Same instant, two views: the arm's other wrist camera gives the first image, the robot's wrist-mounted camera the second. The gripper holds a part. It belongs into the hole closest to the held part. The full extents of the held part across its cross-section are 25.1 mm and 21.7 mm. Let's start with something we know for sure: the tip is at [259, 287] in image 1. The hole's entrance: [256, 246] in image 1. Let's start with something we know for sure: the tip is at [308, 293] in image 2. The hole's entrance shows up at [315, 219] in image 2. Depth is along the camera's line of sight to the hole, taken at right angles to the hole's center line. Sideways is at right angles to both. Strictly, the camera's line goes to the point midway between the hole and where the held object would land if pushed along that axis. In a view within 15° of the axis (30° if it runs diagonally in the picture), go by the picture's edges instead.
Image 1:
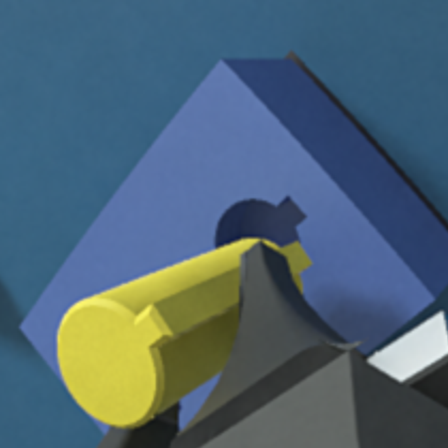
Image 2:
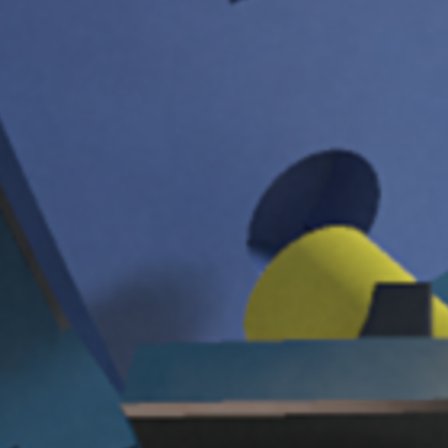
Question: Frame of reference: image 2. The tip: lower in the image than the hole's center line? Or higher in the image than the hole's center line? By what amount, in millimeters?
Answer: 8.1 mm lower
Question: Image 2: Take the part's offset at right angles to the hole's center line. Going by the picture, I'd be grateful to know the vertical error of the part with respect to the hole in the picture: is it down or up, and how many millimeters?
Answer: Down, 8.1 mm
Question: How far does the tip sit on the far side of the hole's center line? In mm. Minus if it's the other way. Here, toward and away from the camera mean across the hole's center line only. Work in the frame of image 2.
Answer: -2.8
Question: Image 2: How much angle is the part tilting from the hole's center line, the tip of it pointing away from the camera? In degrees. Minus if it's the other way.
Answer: -3
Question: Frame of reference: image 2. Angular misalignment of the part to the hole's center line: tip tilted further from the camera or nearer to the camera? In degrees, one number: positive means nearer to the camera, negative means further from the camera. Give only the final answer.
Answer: 3
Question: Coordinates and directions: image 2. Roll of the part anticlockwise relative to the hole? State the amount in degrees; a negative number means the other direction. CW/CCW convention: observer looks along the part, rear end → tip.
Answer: -6
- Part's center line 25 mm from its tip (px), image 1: [197, 318]
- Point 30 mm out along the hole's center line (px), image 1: [186, 282]
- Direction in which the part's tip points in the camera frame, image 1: [0.44, -0.29, 0.85]
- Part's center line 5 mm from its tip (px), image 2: [329, 313]
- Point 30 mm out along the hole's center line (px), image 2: [439, 334]
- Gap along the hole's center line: 11.5 mm
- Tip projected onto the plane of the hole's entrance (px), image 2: [266, 250]
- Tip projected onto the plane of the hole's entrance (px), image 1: [282, 273]
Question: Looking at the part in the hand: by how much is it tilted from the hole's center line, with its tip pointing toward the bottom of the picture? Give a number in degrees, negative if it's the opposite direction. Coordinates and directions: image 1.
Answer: 2
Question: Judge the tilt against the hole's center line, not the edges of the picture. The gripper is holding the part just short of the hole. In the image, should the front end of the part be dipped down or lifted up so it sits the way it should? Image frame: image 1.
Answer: up
